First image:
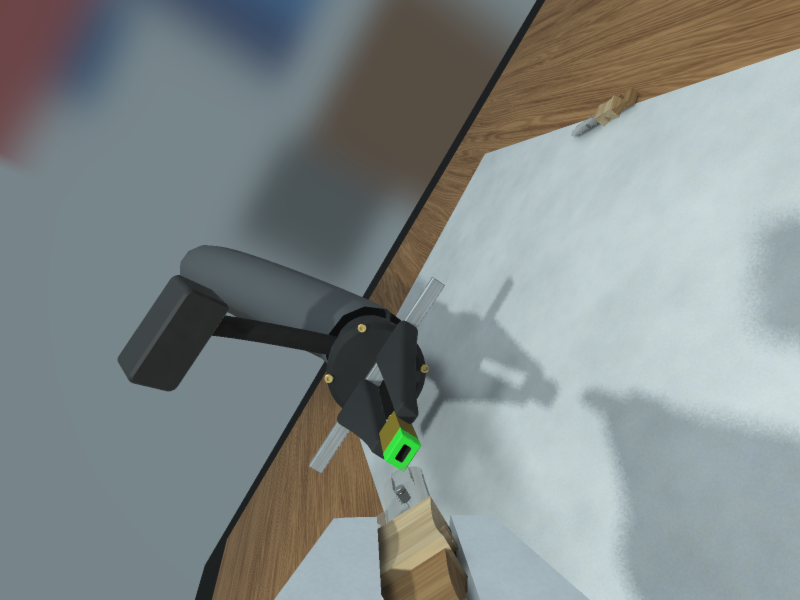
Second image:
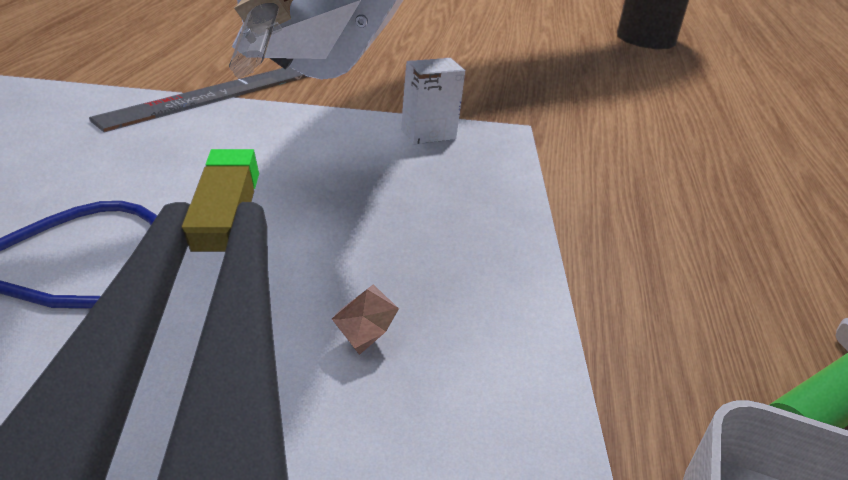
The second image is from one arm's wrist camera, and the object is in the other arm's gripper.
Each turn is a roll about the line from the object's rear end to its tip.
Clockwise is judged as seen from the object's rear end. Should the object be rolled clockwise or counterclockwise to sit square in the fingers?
Clockwise

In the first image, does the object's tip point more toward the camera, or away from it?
Away
